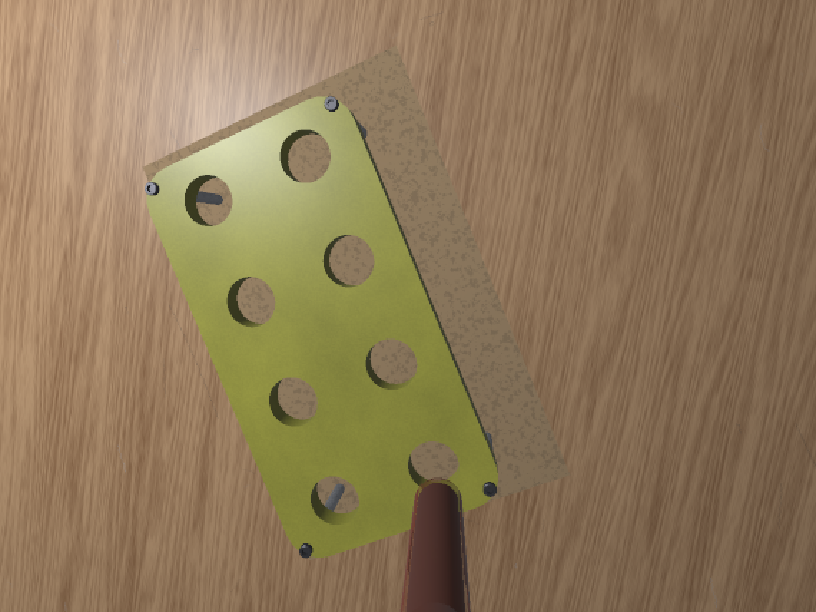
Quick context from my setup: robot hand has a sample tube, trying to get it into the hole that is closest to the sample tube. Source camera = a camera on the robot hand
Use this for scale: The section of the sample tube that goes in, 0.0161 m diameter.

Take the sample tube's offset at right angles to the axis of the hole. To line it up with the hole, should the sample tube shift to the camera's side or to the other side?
the camera's side

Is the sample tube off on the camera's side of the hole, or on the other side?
the other side

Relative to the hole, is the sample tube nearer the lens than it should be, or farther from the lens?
Farther

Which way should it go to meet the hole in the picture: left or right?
Left

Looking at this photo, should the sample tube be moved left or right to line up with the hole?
It should be moved left.

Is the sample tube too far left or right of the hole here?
right

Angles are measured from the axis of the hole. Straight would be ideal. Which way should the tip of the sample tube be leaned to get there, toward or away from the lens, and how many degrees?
Toward the lens, 3.7°

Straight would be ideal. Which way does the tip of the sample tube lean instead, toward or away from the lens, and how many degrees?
Away from the lens, 3.7°

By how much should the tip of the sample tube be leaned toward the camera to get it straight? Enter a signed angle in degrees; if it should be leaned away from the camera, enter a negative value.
3.7°

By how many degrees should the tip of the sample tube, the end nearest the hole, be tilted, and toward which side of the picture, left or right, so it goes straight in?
3.9° to the right

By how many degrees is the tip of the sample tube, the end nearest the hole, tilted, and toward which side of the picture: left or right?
3.9° to the left

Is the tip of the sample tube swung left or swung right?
It's swung left.
